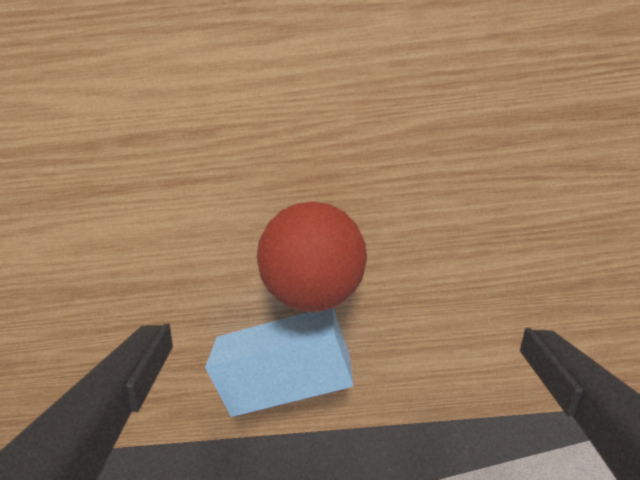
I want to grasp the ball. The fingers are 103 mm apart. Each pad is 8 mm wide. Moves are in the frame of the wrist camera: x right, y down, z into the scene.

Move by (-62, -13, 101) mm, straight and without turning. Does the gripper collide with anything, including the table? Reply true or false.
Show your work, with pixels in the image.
Path of the gripper's tip: (347, 336) to (221, 267)
Height above the table: 92 mm to -7 mm
After 79 mm, a finger hits the ball at (361, 276).
Answer: true
